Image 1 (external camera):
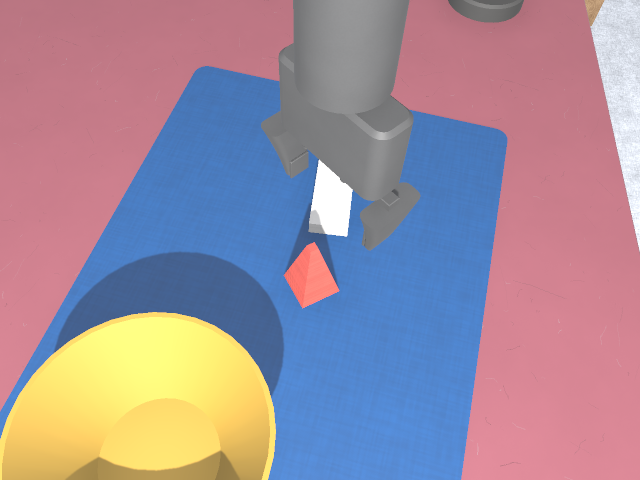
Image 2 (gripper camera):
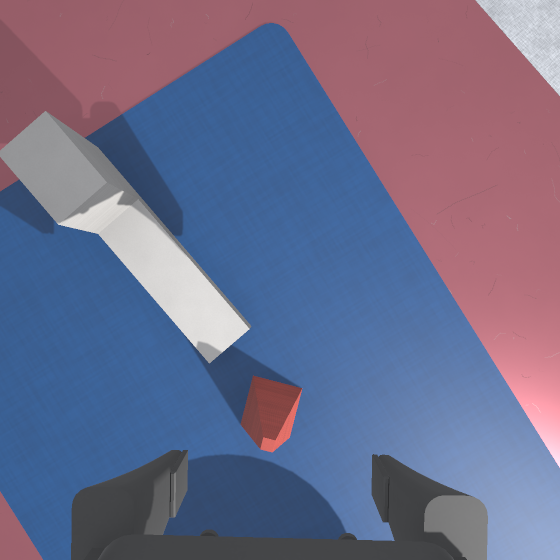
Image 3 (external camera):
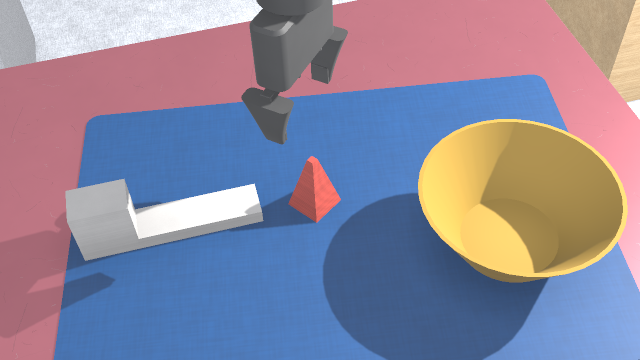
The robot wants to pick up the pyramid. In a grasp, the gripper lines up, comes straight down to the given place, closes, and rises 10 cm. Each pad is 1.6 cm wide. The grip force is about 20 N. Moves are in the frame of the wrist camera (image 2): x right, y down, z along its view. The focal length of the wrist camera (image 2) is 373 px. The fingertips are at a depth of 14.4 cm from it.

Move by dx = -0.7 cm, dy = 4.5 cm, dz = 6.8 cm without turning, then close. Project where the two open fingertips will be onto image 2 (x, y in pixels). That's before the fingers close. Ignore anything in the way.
[204, 488] and [328, 491]

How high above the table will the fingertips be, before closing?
4.0 cm

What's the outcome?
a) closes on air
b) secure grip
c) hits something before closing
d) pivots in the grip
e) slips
a
